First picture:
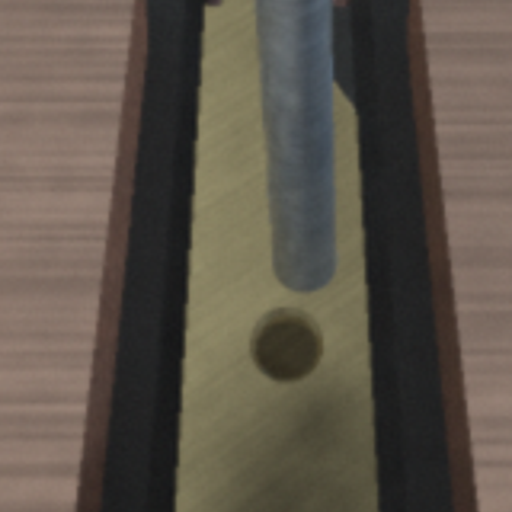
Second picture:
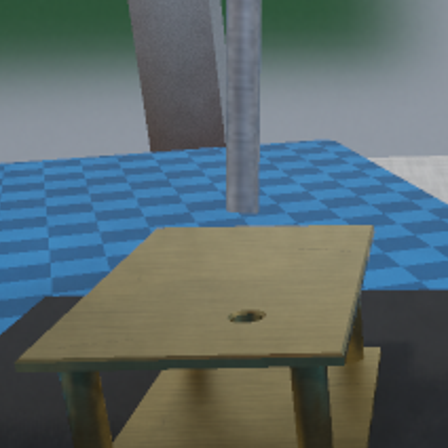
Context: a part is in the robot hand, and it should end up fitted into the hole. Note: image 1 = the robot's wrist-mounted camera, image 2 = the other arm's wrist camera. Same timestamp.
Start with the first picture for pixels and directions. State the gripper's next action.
Swing the part's upper end 11° towards the camera, pivoting on its bottom. Move the part 1.4 mm left. Then guide it straight in.
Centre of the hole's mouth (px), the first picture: (286, 344)
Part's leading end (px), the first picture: (304, 263)
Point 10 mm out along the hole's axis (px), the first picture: (284, 293)
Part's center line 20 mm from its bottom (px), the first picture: (295, 72)
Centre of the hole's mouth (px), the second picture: (246, 316)
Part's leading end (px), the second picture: (242, 211)
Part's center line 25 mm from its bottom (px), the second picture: (243, 15)
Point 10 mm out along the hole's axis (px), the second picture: (238, 248)
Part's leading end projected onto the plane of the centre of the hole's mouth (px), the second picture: (254, 317)
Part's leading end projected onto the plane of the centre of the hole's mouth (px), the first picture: (305, 343)

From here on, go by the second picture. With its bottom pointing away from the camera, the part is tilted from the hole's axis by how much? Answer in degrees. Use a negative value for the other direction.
-8

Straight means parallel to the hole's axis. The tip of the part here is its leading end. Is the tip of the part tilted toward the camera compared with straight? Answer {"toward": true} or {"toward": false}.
{"toward": true}
